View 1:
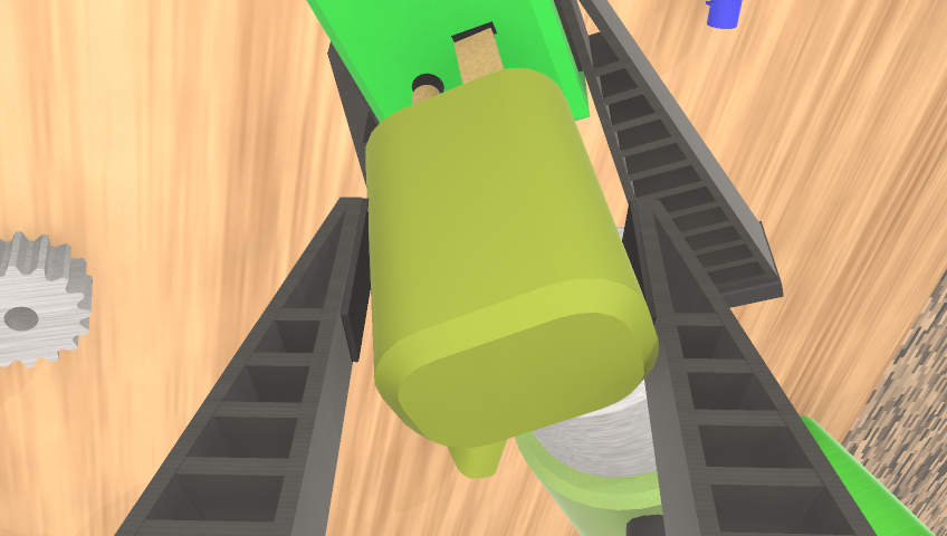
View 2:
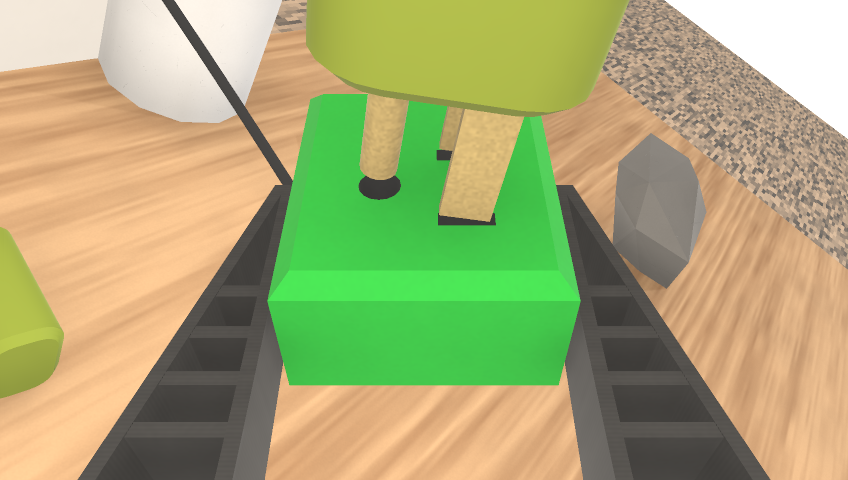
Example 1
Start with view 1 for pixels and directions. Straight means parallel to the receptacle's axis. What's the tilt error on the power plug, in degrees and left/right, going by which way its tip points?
9° left

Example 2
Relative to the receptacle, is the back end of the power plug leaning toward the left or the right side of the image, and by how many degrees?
Toward the right side, 9 degrees

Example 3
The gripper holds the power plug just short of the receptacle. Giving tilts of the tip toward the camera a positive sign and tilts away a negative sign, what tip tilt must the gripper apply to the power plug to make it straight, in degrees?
+3°

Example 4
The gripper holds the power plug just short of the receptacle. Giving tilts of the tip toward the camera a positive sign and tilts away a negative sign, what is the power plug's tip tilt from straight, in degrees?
-3°

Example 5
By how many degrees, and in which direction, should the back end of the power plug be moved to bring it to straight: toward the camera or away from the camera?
3°, away from the camera
